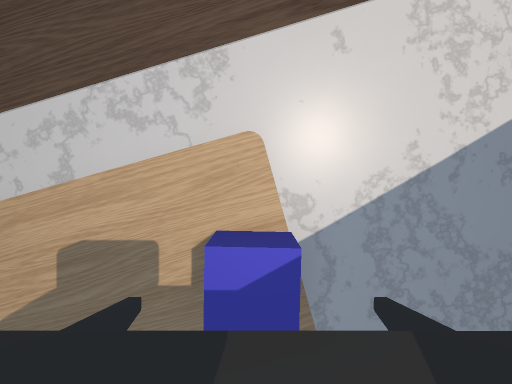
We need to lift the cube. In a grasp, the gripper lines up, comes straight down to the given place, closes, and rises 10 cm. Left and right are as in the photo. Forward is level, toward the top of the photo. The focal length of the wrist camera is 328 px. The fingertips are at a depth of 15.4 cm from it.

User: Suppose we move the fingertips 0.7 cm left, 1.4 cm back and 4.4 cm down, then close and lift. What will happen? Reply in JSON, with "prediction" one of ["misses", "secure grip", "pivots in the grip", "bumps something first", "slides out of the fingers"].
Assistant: {"prediction": "misses"}

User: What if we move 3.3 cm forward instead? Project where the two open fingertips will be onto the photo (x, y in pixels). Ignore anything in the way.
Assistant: (140, 233) and (374, 233)

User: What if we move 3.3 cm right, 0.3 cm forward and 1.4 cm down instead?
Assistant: (214, 287) and (428, 287)

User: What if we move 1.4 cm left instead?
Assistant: (112, 302) and (344, 303)

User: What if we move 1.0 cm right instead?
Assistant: (163, 303) and (395, 303)
